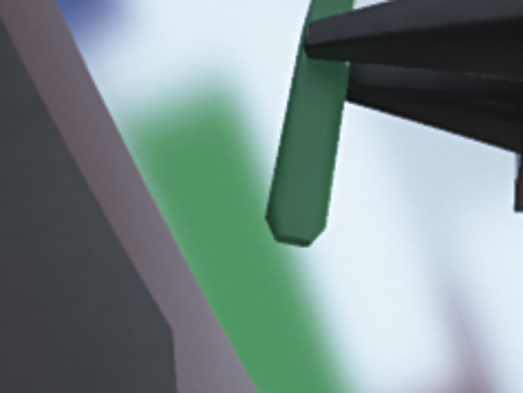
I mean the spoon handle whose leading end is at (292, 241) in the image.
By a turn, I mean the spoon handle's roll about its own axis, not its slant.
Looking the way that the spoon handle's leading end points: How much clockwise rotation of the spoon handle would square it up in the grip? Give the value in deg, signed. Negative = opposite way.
18.7
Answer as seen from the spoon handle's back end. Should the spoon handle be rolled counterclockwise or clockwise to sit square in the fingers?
clockwise
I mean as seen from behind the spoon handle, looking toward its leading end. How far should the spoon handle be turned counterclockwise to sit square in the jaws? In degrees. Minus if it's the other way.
-18.7
